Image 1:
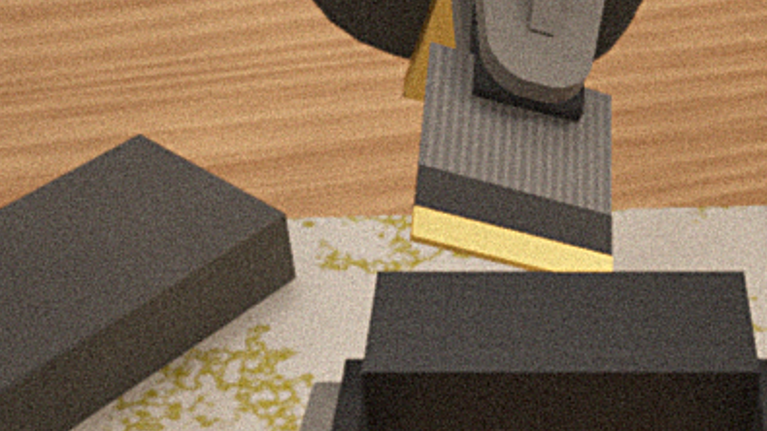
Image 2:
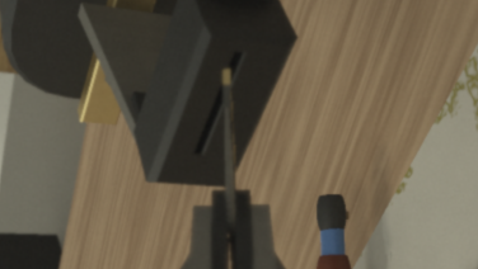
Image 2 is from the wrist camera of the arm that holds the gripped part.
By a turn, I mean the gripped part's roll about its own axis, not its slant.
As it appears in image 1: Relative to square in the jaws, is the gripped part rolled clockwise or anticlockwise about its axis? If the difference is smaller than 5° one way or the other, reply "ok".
ok
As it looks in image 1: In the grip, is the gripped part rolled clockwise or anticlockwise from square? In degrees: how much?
2° clockwise
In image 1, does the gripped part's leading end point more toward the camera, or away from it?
toward
